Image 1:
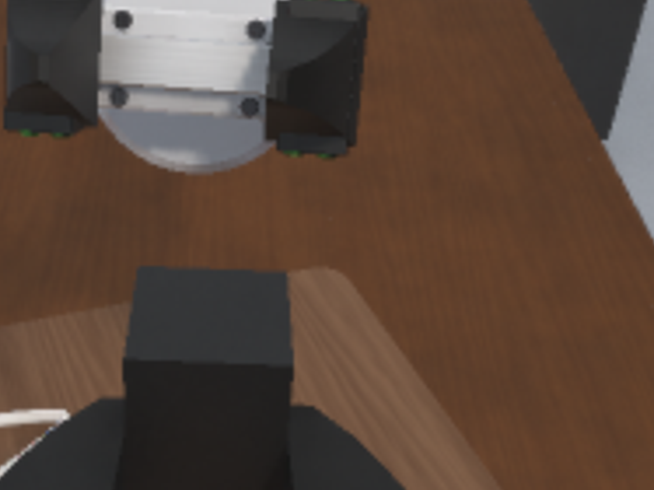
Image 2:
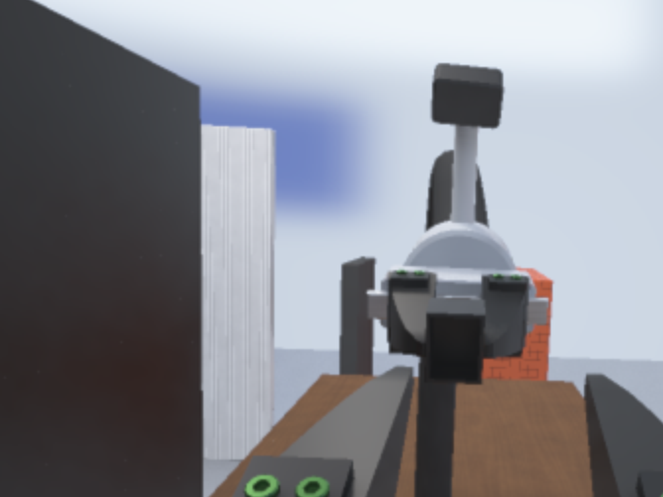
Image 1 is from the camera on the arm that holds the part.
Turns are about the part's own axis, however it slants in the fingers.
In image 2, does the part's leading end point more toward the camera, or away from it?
toward

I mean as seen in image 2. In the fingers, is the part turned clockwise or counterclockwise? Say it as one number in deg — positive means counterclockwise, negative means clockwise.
0.0

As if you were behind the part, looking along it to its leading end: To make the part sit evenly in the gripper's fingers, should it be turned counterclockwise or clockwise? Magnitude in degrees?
0.0 deg
